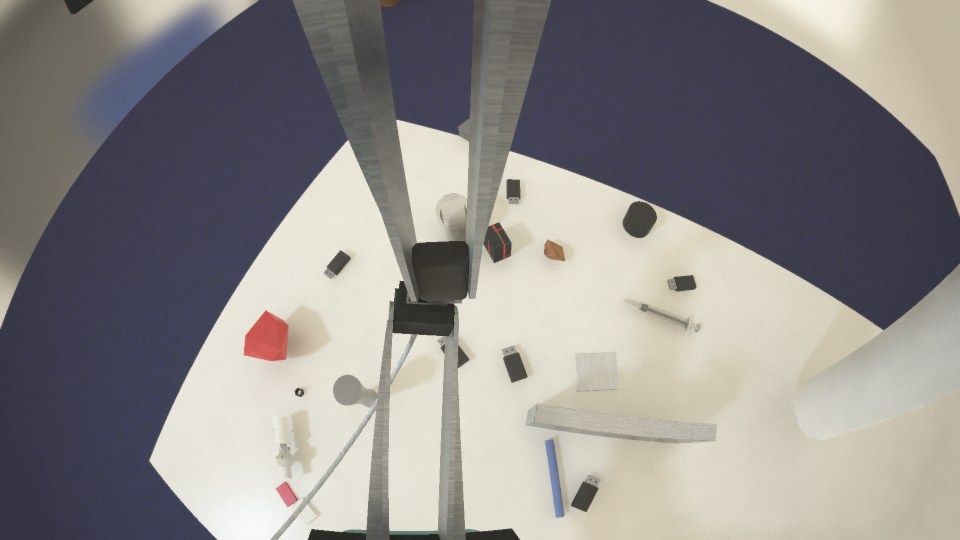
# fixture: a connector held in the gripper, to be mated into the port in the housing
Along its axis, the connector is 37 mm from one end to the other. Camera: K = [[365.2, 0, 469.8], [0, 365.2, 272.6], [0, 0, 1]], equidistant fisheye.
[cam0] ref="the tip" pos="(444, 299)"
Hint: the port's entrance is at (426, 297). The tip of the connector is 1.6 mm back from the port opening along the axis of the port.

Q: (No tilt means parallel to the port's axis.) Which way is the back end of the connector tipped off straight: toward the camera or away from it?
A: The back end is tipped toward the camera.
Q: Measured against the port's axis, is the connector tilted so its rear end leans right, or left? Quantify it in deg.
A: 10.2 deg left
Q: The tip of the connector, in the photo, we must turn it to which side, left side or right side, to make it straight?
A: left
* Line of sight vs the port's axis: 25.8 deg
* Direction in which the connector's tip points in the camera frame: [-0.03, 0.44, 0.90]
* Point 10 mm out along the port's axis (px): (430, 286)
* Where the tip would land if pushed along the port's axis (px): (443, 300)
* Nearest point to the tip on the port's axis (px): (427, 295)
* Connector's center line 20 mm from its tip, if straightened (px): (453, 275)
